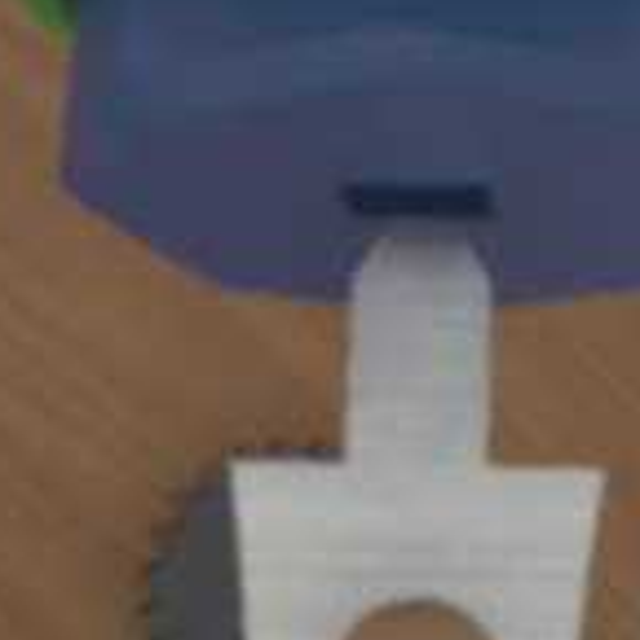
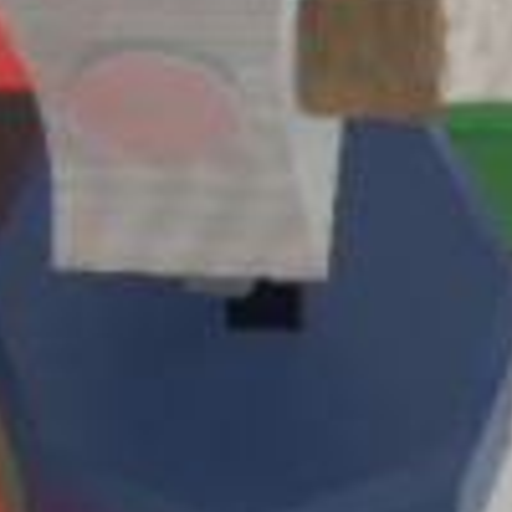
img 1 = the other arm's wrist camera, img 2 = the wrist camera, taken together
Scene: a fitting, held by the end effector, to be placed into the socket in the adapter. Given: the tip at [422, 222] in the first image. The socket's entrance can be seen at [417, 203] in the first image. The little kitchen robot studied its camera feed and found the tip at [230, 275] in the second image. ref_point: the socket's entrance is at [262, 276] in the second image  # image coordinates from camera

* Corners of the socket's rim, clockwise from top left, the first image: [340, 186], [489, 186], [492, 220], [348, 220]
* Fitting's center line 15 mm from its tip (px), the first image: [414, 451]
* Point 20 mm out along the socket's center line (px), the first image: [407, 510]
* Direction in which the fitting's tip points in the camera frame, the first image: [0.01, -0.95, 0.33]
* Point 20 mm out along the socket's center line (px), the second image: [268, 131]
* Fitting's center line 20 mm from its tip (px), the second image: [202, 128]
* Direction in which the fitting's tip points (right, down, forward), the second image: [0.12, 0.72, 0.68]
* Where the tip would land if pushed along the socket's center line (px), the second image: [230, 277]
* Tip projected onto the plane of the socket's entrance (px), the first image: [422, 218]
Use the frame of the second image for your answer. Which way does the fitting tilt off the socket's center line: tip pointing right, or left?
Right
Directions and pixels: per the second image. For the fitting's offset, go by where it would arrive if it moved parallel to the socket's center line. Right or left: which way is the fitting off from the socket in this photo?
It's off to the left.
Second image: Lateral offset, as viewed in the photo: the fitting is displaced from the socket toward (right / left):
Left
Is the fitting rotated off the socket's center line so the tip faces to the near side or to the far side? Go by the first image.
Near side
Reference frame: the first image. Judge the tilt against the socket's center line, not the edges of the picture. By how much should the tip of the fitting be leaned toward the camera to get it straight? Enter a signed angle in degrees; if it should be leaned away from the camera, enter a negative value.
-7°
